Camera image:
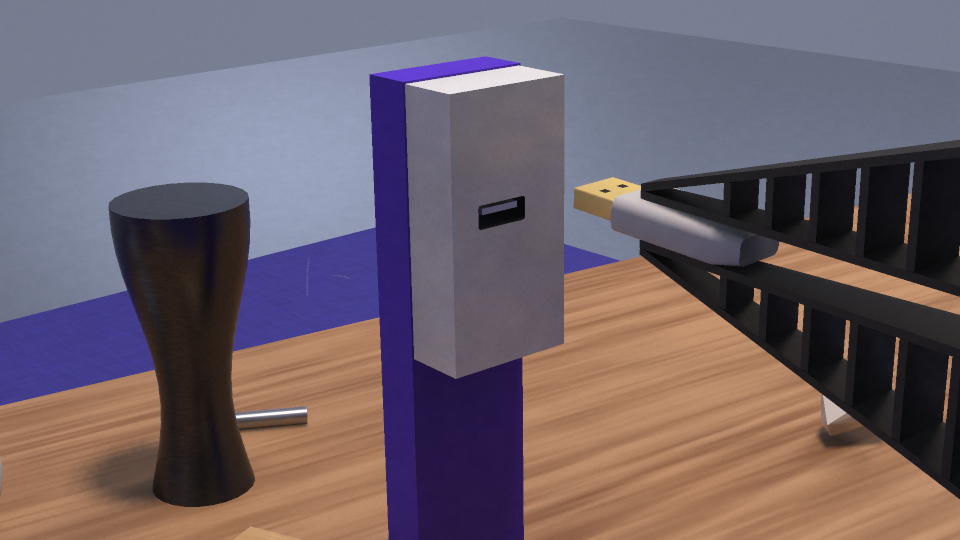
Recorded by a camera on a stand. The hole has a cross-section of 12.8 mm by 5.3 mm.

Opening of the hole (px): (502, 212)
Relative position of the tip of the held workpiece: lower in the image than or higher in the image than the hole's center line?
Higher
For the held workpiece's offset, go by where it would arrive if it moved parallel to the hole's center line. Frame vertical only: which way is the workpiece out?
Toward the top
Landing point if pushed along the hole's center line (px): (553, 181)
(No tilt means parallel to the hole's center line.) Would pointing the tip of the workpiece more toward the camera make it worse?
Yes
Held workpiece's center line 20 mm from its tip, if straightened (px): (662, 211)
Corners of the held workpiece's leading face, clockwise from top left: (573, 187), (613, 176), (611, 197), (572, 208)
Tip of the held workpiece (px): (593, 192)
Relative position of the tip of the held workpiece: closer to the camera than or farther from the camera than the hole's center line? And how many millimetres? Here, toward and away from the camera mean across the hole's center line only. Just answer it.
12 mm farther
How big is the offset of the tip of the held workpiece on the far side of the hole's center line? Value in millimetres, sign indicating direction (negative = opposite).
12
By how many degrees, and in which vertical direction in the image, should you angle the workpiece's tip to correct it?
2° down
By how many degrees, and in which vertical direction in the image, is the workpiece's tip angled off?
2° up
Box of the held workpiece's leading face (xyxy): [572, 176, 613, 208]
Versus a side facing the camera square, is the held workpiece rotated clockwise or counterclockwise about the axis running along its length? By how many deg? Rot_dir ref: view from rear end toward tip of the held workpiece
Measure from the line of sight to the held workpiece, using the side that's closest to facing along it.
23° counterclockwise
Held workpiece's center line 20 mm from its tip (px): (666, 216)
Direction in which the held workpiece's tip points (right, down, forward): [-0.68, -0.28, 0.68]
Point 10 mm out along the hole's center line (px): (533, 222)
